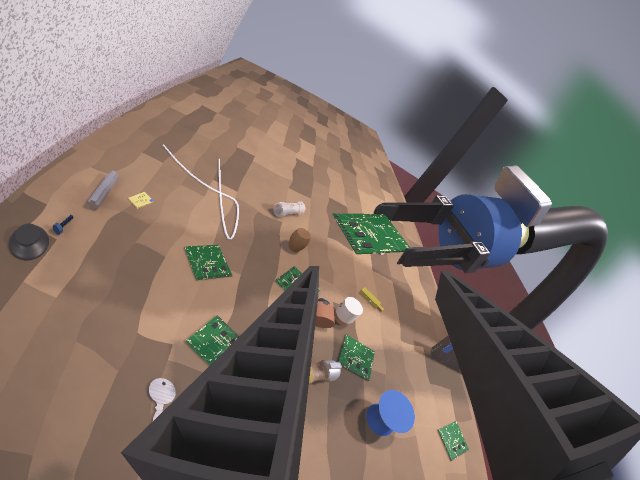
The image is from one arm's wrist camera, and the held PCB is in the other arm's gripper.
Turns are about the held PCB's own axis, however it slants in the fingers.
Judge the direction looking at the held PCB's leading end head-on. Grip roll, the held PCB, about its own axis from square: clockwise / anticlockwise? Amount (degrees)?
7° anticlockwise
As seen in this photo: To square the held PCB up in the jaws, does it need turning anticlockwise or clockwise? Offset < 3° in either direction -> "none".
Clockwise
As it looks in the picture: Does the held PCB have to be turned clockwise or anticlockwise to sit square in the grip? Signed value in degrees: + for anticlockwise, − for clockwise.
-7
